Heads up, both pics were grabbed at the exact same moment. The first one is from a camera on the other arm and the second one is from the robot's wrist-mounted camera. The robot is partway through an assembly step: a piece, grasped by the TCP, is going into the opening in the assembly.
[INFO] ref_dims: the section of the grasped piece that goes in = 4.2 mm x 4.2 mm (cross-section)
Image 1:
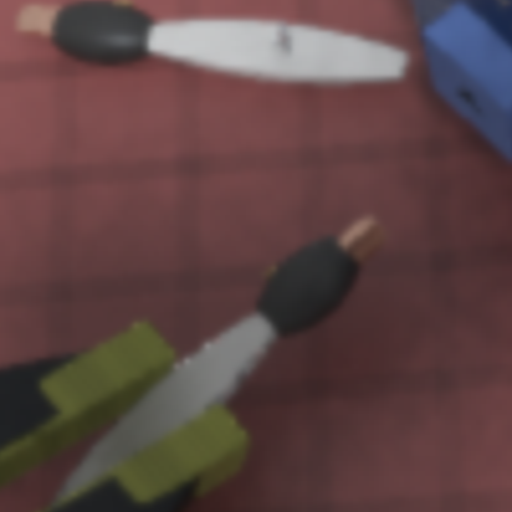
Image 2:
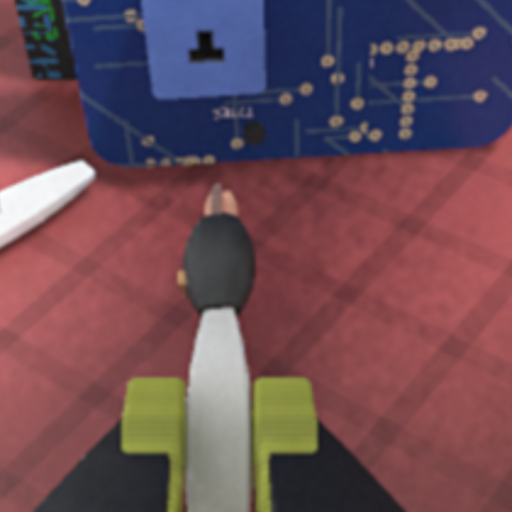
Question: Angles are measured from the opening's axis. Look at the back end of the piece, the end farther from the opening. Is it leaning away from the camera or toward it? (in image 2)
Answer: Away
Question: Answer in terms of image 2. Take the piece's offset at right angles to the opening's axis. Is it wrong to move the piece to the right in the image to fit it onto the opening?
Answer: Yes
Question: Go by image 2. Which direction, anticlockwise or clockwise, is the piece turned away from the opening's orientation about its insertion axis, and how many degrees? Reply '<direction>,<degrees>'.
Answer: anticlockwise,8
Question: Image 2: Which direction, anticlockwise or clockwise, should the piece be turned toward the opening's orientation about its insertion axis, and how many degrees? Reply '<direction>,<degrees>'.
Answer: clockwise,8
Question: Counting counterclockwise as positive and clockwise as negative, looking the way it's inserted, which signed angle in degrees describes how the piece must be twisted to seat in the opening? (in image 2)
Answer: -8°
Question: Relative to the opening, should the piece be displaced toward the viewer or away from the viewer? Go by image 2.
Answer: Toward the viewer
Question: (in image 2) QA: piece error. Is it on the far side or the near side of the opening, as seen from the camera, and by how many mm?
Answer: Far side, 10 mm
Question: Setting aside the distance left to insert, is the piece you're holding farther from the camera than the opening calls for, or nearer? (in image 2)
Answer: Farther
